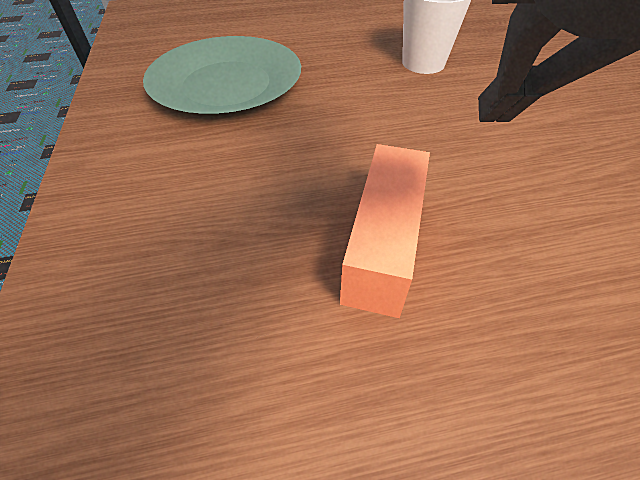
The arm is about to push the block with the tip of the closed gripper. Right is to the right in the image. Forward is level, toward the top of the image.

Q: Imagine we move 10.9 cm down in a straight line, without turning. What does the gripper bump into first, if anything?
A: Nothing
